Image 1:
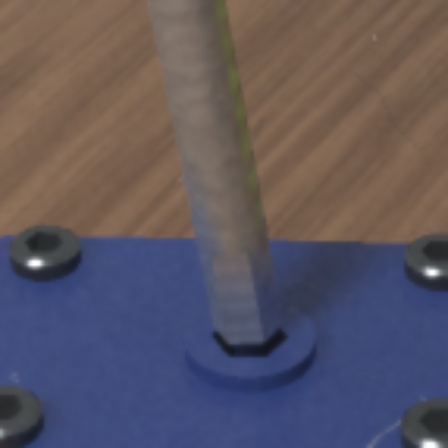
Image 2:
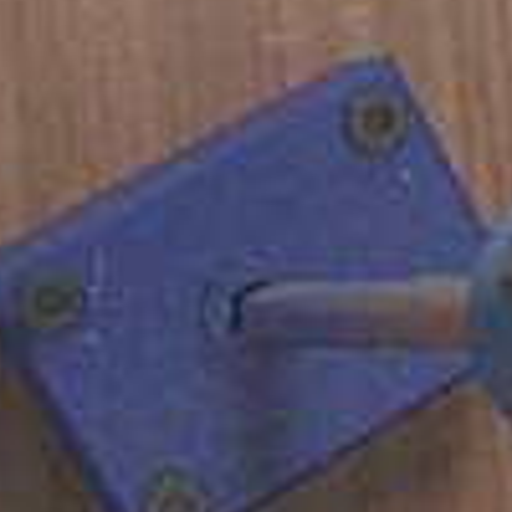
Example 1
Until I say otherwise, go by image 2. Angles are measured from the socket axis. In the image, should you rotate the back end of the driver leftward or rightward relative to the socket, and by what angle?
Leftward, 6°

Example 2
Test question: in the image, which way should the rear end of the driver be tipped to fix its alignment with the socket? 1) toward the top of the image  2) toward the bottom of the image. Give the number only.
2

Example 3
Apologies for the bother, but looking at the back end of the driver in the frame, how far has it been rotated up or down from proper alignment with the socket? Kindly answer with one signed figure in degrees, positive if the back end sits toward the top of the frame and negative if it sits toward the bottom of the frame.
+4°
